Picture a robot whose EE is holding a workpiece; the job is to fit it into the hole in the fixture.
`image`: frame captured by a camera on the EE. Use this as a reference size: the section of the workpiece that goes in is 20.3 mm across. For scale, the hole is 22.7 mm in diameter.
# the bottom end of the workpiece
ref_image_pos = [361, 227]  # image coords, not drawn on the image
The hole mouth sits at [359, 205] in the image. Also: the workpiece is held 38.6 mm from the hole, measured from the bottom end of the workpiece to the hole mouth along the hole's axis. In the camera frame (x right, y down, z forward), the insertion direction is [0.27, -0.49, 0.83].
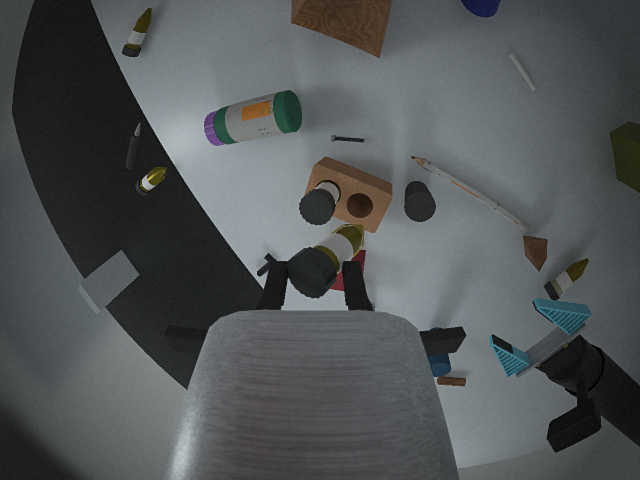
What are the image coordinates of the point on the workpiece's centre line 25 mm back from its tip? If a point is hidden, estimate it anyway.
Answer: [344, 243]
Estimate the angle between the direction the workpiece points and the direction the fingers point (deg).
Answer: 33
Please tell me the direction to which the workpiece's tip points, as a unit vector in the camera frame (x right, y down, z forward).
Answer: [0.55, -0.42, 0.73]
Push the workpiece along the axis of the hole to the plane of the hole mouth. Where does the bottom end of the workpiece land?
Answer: [367, 206]
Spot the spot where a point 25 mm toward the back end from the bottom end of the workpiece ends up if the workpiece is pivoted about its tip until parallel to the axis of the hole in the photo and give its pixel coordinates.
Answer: [356, 246]
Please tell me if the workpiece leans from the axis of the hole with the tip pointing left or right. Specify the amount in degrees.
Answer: 17° right
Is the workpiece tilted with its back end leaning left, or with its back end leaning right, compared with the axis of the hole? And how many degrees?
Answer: 17° left
